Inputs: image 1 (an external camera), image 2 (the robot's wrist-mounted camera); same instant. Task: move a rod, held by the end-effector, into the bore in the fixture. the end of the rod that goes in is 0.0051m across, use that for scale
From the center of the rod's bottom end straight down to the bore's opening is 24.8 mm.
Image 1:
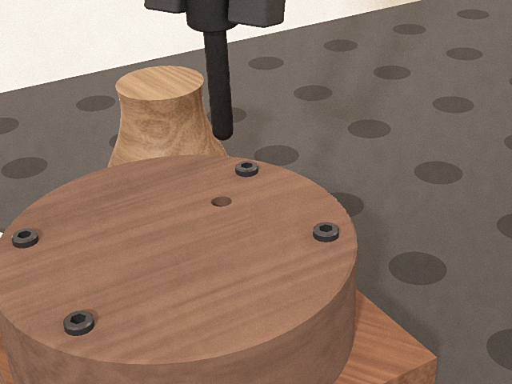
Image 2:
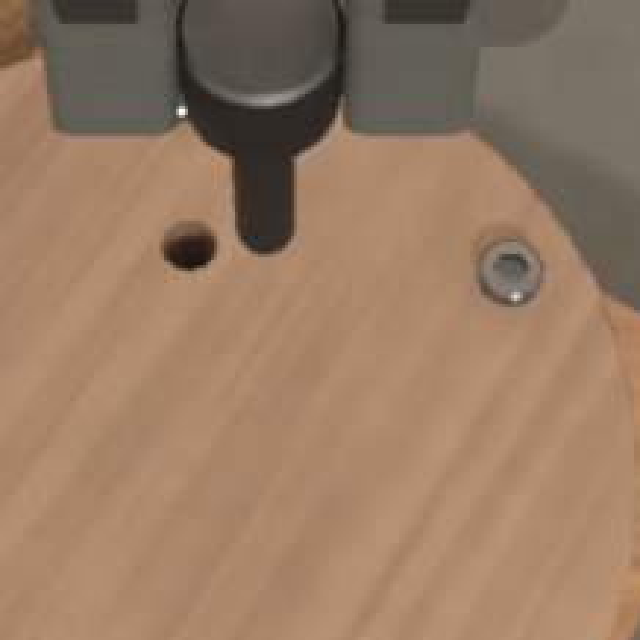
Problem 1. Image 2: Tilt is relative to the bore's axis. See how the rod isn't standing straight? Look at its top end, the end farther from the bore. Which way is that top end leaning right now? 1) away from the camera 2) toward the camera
2
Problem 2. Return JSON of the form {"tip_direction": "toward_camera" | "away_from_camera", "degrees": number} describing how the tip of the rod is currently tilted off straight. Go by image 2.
{"tip_direction": "away_from_camera", "degrees": 3}
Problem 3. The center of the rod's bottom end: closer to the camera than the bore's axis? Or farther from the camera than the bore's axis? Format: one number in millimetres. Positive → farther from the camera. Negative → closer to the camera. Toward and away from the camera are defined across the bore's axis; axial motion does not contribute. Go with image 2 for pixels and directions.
-11
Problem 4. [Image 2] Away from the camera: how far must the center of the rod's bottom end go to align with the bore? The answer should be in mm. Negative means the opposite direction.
11
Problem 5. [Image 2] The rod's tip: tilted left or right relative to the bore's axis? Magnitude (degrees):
1° left
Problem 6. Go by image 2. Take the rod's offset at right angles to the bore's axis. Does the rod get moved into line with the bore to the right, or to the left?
left
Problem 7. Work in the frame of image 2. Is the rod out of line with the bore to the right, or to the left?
right
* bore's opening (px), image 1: (221, 200)
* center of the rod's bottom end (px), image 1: (223, 139)
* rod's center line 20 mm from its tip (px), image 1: (217, 61)
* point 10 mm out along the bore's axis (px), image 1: (219, 167)
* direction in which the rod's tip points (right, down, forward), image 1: [0.05, 0.84, 0.55]
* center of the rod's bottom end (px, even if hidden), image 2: (265, 236)
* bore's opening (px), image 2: (189, 245)
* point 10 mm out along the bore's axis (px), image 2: (183, 202)
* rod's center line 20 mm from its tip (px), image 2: (263, 142)
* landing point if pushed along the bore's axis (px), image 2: (271, 340)
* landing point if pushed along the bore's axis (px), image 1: (229, 226)
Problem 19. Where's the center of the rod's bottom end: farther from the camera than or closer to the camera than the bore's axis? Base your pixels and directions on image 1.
closer
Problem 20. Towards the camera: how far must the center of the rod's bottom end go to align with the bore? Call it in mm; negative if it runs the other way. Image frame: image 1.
-13
